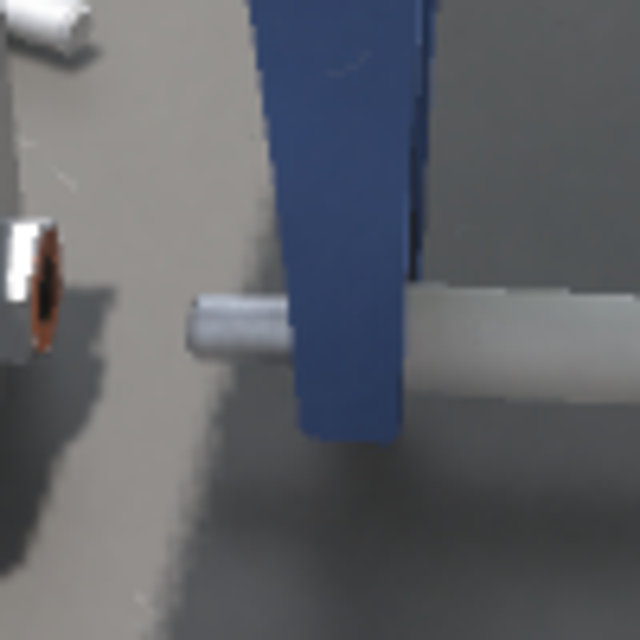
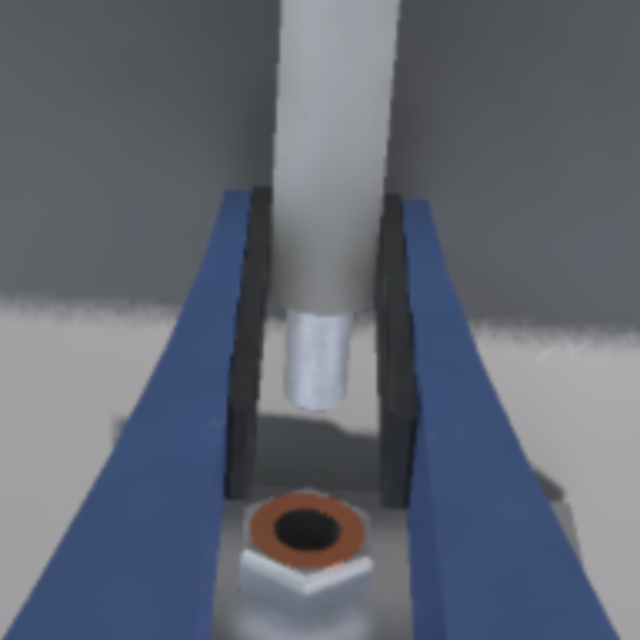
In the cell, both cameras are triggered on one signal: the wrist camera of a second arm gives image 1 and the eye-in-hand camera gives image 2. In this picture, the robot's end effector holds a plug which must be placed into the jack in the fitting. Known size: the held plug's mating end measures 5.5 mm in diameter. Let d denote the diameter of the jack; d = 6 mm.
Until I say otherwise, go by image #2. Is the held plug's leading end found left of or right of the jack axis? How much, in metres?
0.000 m
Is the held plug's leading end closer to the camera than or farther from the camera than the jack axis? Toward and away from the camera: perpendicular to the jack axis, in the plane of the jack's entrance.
Farther
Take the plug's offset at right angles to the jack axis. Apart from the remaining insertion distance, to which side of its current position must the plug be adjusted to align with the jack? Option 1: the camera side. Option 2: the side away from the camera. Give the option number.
1
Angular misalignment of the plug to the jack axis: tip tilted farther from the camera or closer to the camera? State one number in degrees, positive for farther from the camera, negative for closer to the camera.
0
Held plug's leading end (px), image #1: [190, 327]
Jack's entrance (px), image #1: [46, 290]
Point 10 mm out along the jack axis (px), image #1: [167, 296]
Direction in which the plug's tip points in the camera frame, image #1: [-1.00, -0.04, 0.06]
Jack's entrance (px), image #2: [307, 530]
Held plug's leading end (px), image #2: [314, 399]
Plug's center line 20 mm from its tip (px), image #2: [327, 191]
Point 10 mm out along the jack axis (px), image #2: [313, 436]
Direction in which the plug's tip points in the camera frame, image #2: [-0.05, 0.89, 0.46]
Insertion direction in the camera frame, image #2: [-0.05, 0.89, 0.46]
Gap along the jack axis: 0.012 m
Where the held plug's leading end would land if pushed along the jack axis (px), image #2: [306, 507]
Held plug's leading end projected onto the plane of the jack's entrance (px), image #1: [49, 319]
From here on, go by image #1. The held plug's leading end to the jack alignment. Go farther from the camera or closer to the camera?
Closer
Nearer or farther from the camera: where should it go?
nearer
